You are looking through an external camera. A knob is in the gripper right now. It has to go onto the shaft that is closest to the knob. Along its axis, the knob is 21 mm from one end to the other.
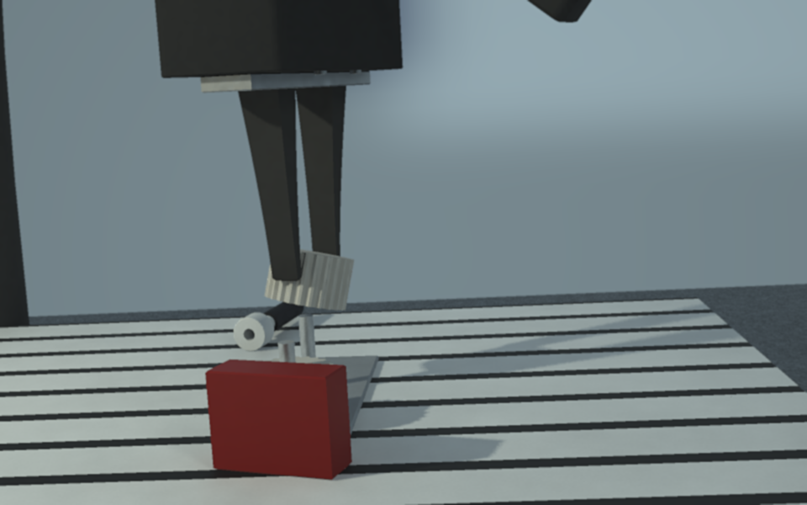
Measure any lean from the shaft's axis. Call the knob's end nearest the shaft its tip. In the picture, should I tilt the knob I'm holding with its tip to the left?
No
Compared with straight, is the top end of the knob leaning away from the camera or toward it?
Away
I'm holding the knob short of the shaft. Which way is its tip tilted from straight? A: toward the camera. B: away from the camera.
A
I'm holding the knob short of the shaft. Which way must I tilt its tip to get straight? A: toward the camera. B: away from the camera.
B
